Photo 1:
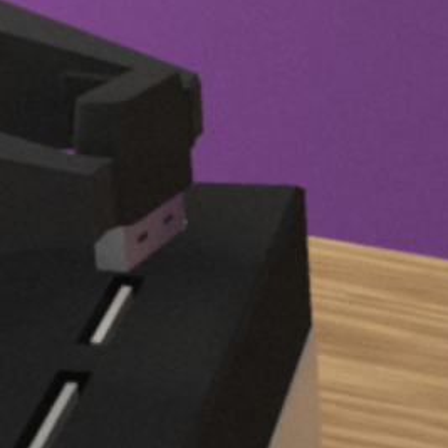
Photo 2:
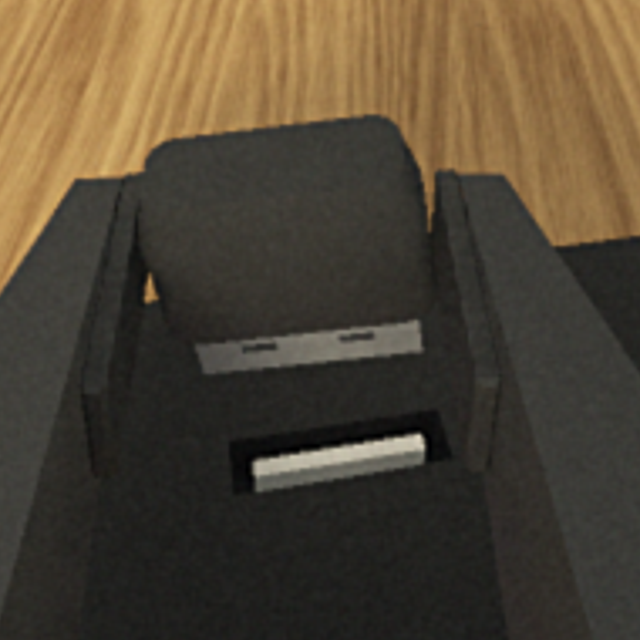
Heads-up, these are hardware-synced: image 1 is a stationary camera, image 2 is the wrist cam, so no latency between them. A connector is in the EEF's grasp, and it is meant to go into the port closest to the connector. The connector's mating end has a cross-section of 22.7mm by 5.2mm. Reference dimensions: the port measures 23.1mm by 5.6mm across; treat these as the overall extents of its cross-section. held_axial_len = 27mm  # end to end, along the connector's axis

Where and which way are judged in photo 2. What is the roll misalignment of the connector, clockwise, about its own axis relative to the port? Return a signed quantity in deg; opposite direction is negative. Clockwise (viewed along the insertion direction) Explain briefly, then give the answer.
Across its bottom, its midline runs from (206, 352) to (419, 329)
Matched to the port, that would run from (206, 366) to (416, 314)
So it's rolled about 8° clockwise
So: 8

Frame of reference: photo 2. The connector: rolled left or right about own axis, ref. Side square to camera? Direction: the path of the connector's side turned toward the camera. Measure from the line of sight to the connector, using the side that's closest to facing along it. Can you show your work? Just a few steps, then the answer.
Across its bottom, its midline runs from (206, 352) to (419, 329)
Square to the camera, that would run from (207, 370) to (415, 311)
So it's rolled about 10° left
So: Left

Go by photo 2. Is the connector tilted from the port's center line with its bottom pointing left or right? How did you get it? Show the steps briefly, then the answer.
Bottom at (312, 340)
20 mm back along its center line: (283, 213)
If it were straight, that would be at (314, 202)
The difference has a component of 31.1 px left
At about 10.47 px/mm, that's 31.1 / 10.47 = 3.0 mm
Its tail end leans asin(3.0 / 20) = 9° that way, so its bottom points right
So: Right

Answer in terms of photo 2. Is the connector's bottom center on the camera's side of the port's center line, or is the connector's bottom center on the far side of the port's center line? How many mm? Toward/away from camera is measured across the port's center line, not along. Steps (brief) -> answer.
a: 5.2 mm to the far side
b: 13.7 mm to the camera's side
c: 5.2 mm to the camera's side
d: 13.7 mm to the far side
Photo 2: bottom at (312, 340), port at (339, 450)
Photo 1: bottom at (142, 249), port at (111, 309)
Let g be the gap along the axis, d the offset away from photo 2's camera, and s the offset to the right in photo 2
s ≈ -3.2 mm
In photo 2 it looks 9.7 mm out along the axis: 0.52 g + 0.85 d + 0.02 s = 9.7
In photo 1 it looks 9.0 mm out along the axis: 0.87 g - 0.25 d - 0.41 s = 9.0
Solving: g = 10.3 mm, d = 5.2 mm
So: a

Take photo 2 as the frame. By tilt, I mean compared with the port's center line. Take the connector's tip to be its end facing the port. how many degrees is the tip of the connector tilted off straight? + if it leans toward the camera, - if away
-4°

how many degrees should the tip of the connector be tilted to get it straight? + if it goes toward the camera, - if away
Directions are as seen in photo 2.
+4°
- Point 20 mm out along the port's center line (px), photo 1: (98, 198)
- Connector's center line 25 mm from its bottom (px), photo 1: (130, 97)
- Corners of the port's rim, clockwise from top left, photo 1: (114, 274), (146, 276), (107, 346), (73, 344)
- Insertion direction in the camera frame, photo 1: [0.06, 0.90, 0.42]
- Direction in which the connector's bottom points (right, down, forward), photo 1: [0.06, 0.96, 0.27]
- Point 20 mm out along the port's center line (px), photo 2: (345, 322)
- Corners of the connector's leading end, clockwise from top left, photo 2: (208, 329), (416, 306), (422, 352), (205, 375)
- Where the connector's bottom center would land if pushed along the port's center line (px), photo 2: (311, 402)
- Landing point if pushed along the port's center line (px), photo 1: (148, 304)
